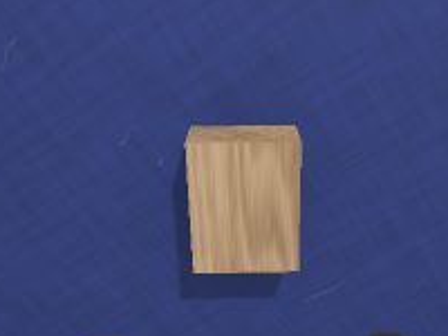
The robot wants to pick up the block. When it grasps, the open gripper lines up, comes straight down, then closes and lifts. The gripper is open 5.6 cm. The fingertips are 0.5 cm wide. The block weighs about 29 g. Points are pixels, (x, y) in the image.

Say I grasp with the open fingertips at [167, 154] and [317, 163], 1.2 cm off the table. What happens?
It's held firmly, and lifts cleanly.
